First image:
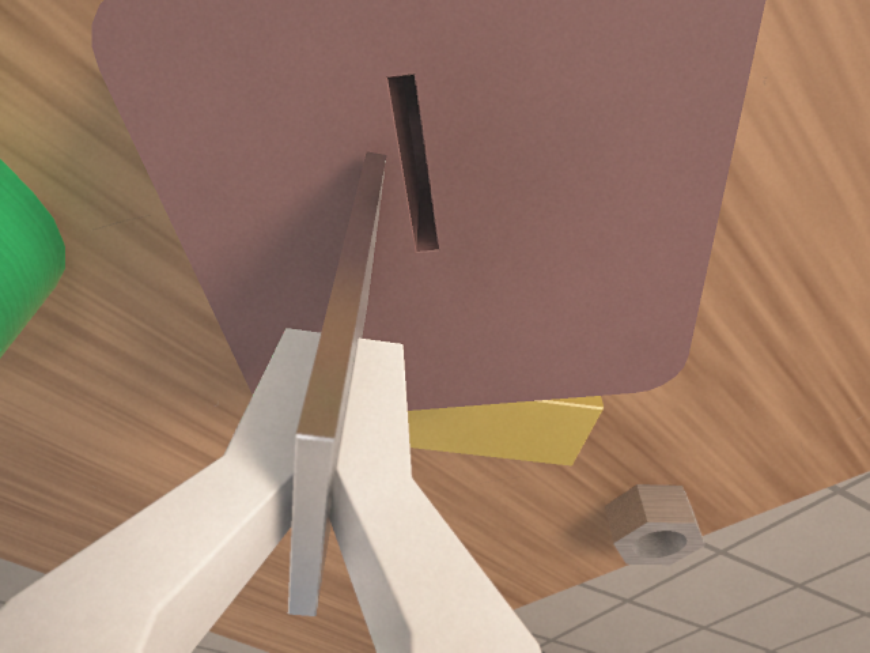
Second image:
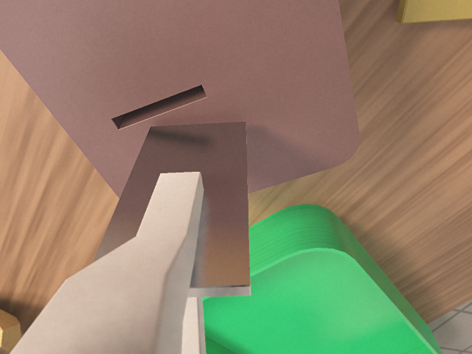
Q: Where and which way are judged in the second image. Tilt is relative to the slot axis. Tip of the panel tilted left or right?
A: Right
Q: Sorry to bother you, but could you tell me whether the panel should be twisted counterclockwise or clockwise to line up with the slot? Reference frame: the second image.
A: Counterclockwise
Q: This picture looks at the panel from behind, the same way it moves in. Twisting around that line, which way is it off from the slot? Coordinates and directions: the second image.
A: Clockwise.
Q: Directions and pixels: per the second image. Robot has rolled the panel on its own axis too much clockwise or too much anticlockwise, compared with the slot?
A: clockwise
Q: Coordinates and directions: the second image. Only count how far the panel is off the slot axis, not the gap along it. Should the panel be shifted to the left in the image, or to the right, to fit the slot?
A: It should be shifted to the left.
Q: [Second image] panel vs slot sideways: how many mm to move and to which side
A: 13.7 mm, left
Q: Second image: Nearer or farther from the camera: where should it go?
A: nearer
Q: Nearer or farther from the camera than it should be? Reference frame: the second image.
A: farther
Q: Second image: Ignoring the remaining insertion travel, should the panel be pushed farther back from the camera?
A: No.
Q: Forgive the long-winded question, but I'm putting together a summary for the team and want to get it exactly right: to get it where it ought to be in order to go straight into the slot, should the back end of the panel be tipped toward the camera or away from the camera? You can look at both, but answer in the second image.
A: Toward
